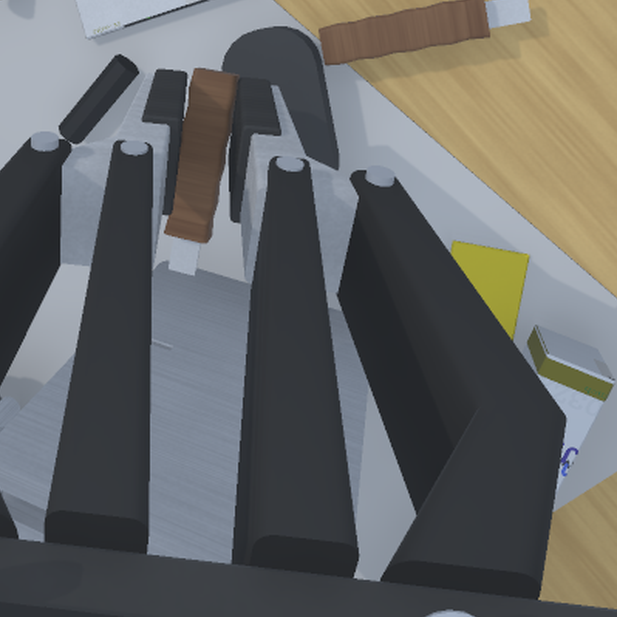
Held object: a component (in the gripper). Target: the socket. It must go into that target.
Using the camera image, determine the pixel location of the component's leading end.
x=181, y=271
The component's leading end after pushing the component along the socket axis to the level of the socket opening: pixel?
x=171, y=336
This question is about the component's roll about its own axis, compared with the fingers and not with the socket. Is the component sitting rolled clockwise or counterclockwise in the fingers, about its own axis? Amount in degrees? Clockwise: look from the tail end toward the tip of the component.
12 degrees clockwise
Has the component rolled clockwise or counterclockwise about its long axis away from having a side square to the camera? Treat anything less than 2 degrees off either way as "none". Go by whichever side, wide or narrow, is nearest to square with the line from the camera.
Clockwise
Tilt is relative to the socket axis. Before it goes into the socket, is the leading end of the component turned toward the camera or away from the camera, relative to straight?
toward
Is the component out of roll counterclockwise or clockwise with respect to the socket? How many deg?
5 degrees counterclockwise
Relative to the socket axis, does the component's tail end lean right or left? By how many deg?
1 degree right
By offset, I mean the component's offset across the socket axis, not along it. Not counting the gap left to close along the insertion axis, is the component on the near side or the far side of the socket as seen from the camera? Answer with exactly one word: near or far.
far
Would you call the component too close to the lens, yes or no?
No
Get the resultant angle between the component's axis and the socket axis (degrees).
5
